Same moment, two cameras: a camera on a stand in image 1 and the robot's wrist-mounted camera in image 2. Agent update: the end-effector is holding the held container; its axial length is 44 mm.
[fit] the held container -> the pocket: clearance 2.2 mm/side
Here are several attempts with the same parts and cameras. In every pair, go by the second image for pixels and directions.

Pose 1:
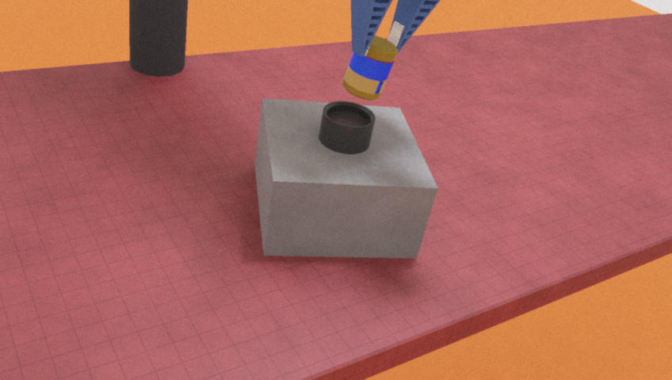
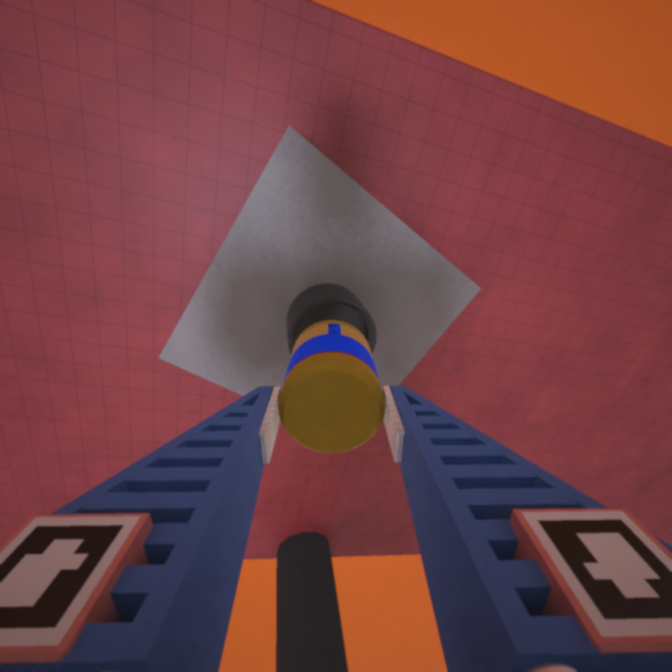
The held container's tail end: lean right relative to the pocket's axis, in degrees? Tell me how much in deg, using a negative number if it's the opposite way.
-7
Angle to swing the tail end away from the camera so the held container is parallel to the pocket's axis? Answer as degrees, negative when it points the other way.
7
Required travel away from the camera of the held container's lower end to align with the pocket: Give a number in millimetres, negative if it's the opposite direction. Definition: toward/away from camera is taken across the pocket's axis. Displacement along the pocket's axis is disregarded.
4.8
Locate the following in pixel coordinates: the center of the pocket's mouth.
(333, 341)

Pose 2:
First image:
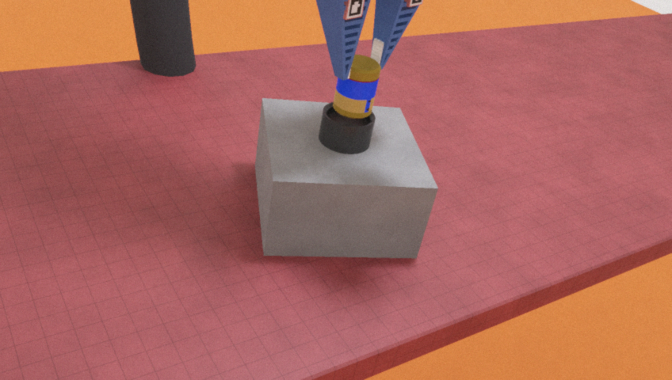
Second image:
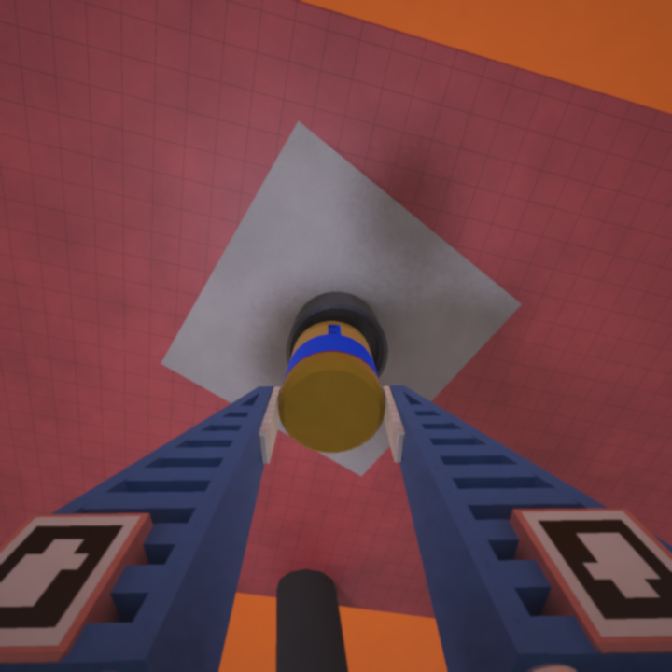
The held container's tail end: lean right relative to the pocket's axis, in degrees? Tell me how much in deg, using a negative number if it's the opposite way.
0
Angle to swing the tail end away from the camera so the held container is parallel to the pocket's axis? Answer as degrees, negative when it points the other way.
0
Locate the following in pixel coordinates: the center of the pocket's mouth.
(337, 354)
